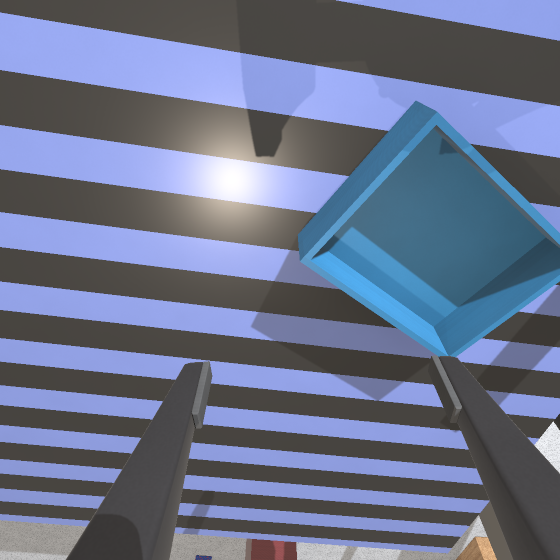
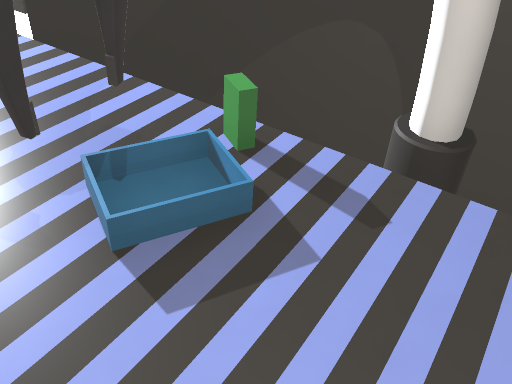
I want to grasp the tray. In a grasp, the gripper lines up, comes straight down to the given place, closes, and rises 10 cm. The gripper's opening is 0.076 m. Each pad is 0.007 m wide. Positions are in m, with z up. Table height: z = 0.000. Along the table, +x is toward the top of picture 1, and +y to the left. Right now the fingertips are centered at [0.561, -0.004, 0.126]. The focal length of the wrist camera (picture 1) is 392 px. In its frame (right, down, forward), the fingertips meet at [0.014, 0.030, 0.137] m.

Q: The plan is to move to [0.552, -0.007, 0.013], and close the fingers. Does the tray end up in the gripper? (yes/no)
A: yes

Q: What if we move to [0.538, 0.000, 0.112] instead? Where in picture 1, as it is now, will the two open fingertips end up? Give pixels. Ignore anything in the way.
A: [212, 385] and [398, 381]

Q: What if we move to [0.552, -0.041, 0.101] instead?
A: [311, 341] and [495, 336]
